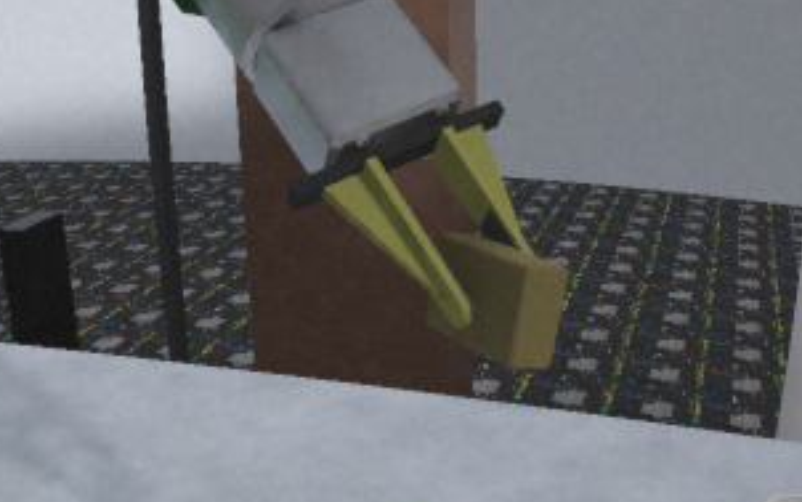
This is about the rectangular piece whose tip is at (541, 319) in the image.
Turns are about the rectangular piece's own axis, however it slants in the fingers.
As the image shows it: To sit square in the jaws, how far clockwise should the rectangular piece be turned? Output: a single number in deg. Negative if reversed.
-26
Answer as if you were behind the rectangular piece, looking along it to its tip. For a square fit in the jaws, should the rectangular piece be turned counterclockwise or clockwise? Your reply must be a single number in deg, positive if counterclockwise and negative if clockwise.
-26
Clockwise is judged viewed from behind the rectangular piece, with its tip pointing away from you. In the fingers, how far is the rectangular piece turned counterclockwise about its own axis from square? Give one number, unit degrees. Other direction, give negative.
26
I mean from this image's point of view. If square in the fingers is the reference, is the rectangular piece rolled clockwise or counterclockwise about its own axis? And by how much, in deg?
clockwise, 26°
